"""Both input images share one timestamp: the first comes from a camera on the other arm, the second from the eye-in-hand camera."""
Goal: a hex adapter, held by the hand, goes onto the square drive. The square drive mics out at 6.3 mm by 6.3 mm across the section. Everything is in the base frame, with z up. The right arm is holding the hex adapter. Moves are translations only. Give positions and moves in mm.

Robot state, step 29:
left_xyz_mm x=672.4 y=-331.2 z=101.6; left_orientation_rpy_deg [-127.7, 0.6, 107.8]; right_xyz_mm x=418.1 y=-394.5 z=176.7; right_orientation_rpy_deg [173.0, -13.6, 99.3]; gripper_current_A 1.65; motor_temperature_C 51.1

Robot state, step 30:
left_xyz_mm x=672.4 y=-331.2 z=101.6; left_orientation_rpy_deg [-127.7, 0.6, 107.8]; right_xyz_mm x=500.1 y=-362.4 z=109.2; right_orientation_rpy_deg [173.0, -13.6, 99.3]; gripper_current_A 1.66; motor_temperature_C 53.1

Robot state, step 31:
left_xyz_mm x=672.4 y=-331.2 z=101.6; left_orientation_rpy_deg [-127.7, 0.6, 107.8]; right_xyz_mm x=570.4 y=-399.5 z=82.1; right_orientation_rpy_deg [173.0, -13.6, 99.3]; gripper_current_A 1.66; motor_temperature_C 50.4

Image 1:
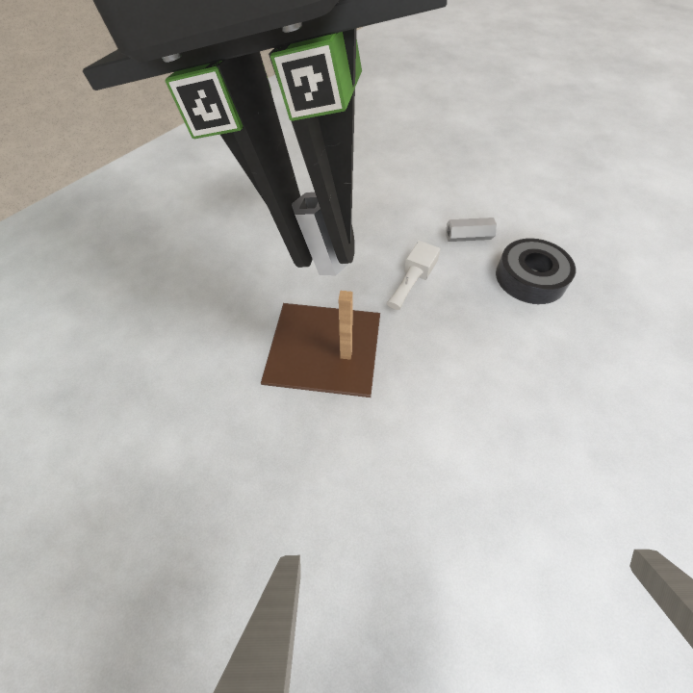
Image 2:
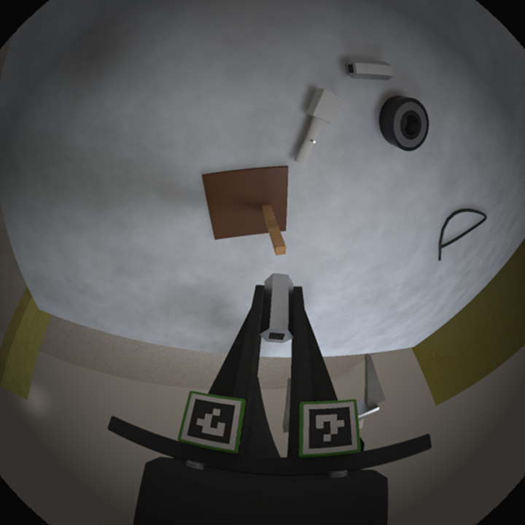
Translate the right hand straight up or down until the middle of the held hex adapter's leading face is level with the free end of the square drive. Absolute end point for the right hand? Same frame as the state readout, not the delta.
x=570.4 y=-399.5 z=60.1

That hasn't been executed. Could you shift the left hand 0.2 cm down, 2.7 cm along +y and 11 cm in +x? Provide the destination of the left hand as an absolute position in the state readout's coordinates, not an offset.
x=782.4 y=-304.2 z=99.6

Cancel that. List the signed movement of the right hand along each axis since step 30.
x=70.3 y=-37.1 z=-27.1
